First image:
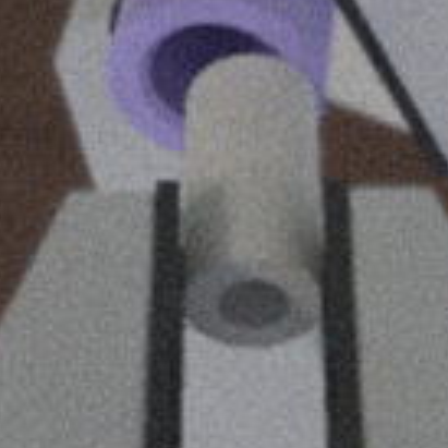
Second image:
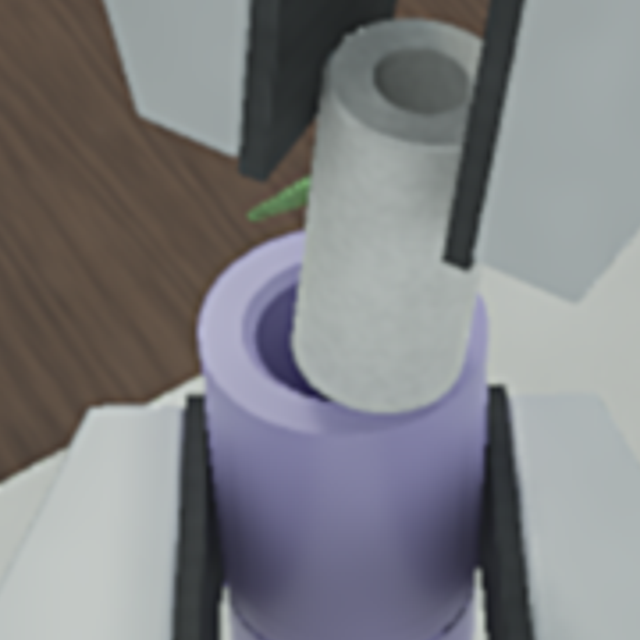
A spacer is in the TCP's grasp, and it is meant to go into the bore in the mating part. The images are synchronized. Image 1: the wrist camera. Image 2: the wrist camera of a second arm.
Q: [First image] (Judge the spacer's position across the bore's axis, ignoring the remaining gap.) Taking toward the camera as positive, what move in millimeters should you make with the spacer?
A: 0.8 mm
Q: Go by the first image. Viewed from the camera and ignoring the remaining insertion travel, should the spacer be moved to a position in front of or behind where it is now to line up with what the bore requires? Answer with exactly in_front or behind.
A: in_front
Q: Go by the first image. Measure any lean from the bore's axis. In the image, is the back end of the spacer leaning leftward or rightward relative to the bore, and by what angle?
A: Rightward, 7°
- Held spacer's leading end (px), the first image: (251, 103)
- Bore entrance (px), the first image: (216, 83)
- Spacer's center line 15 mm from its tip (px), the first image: (252, 232)
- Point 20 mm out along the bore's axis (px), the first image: (181, 257)
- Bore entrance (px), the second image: (345, 326)
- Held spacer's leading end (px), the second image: (379, 345)
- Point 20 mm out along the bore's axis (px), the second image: (338, 81)
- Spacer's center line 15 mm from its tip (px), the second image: (406, 176)
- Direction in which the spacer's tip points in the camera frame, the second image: [-0.17, 0.65, 0.74]
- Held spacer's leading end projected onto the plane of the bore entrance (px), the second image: (379, 354)
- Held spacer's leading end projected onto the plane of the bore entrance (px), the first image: (253, 97)
